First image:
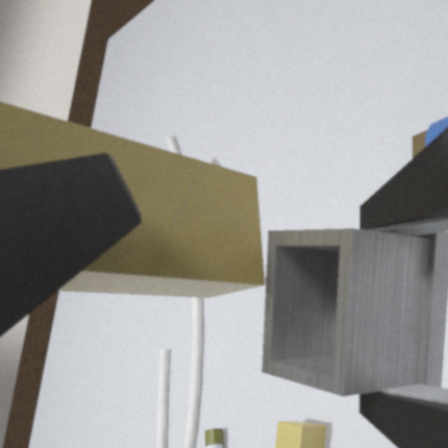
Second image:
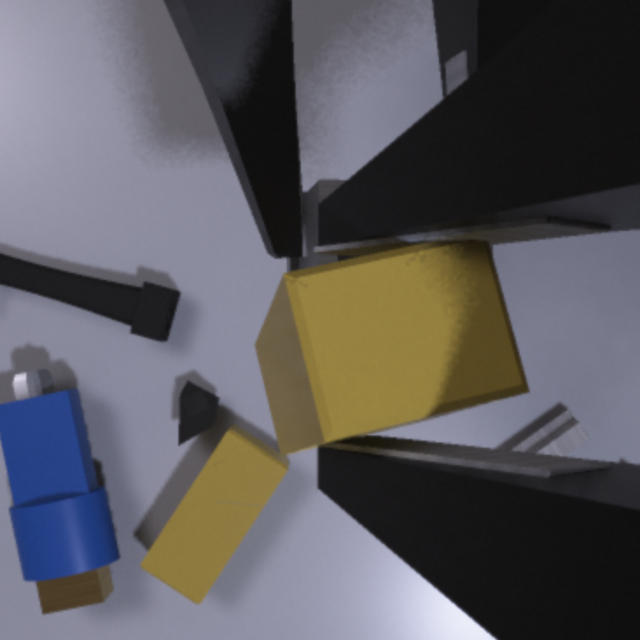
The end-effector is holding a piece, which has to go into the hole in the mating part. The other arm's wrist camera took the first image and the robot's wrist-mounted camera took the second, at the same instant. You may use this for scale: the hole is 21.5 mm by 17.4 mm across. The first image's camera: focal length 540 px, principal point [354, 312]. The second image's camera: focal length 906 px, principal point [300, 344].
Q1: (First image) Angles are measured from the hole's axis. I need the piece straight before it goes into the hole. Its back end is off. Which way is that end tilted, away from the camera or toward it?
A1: Toward the camera.

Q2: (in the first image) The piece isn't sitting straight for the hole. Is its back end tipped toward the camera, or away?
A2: Toward

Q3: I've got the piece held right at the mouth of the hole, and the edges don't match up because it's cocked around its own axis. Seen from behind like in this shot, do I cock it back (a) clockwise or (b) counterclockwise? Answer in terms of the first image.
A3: a

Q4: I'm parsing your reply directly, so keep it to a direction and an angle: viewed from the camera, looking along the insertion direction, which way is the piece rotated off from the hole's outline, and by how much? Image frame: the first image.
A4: counterclockwise 13°

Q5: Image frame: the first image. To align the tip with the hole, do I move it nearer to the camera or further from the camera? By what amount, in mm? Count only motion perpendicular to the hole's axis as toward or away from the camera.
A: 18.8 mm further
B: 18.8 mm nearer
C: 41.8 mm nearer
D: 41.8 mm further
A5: B

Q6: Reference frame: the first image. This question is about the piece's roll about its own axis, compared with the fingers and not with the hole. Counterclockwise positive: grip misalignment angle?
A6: +13°

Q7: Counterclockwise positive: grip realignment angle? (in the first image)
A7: -13°

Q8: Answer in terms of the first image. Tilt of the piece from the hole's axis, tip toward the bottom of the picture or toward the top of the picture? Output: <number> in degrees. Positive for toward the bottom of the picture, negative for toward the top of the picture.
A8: 2

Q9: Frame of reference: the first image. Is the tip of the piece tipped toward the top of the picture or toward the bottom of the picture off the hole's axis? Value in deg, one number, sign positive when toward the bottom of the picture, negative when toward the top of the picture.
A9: 2
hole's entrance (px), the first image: [302, 307]
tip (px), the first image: [235, 240]
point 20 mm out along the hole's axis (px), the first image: [197, 307]
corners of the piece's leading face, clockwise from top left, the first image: [208, 202], [257, 183], [265, 281], [214, 293]
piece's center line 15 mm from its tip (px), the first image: [167, 229]
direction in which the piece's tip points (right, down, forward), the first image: [0.60, 0.02, 0.80]
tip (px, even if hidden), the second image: [335, 384]
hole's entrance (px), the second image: [407, 257]
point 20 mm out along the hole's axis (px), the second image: [449, 242]
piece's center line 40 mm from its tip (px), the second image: [393, 343]
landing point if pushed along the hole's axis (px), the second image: [332, 384]
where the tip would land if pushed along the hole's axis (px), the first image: [245, 241]

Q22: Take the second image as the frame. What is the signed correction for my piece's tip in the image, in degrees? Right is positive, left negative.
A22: -2°
